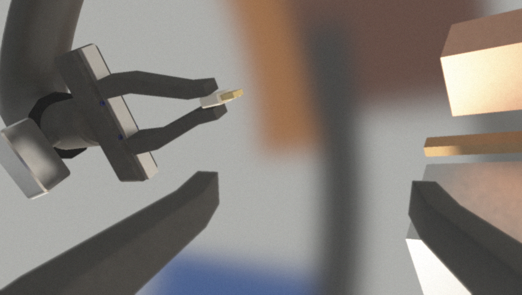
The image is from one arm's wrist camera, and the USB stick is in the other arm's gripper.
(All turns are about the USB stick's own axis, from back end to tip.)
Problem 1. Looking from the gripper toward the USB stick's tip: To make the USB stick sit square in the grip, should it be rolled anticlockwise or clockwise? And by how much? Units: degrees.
9 degrees clockwise
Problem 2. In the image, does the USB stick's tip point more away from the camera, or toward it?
Toward
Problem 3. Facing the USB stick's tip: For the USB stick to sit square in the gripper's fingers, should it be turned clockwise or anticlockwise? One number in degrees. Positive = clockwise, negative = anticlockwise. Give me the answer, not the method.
-9
